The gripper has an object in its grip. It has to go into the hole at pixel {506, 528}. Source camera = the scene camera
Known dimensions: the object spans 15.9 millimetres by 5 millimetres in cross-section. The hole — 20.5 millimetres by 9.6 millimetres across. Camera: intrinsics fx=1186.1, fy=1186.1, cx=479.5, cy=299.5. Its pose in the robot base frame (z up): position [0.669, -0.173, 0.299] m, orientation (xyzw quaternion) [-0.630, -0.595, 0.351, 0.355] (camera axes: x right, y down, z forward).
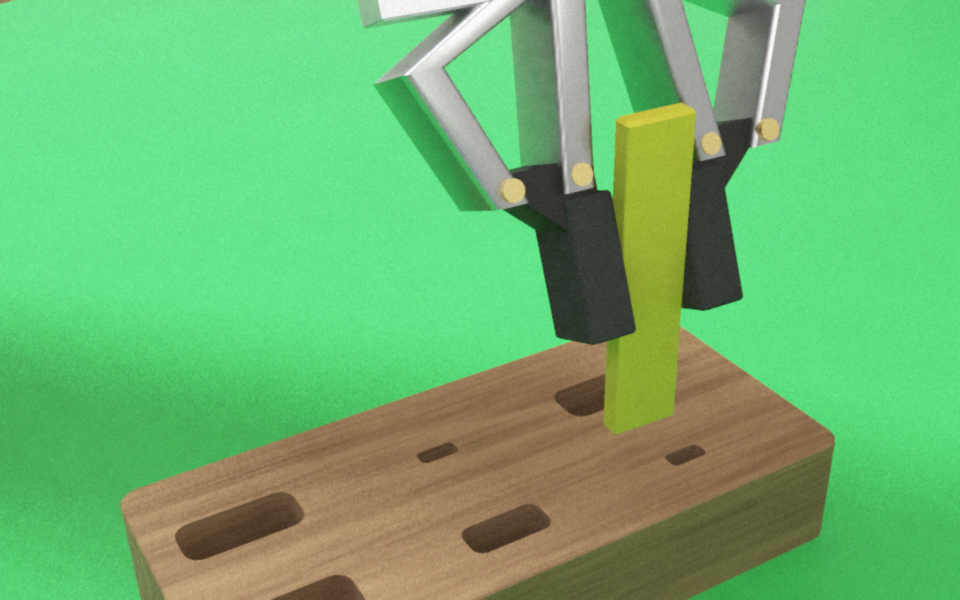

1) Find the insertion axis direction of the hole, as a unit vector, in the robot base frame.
[0.00, 0.00, -1.00]
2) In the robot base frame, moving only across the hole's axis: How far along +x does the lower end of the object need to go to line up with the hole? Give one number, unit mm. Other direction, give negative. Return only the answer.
7.6
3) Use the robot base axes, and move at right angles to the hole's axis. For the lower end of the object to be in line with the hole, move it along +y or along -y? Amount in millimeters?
-y, 30.1 mm
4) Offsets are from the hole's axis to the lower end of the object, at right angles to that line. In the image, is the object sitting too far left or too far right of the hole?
Right
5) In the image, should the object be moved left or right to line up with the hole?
Left
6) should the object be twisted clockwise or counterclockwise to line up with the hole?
counterclockwise
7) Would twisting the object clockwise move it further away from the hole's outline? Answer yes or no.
Yes
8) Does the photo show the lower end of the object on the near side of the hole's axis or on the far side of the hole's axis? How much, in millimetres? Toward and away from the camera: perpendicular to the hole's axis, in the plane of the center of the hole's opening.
far side, 11.4 mm
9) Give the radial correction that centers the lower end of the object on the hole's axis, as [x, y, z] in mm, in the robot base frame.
[7.6, -30.1, 0.0]
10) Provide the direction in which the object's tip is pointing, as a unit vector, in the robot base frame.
[0.00, 0.00, -1.00]
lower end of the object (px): (638, 421)
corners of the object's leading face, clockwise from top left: (607, 426), (660, 408), (669, 416), (615, 435)
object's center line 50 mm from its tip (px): (650, 219)
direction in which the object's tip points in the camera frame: [0.02, 0.87, 0.50]
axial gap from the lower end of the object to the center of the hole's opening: 22.4 mm
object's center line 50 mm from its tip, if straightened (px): (650, 219)
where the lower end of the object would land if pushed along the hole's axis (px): (633, 500)
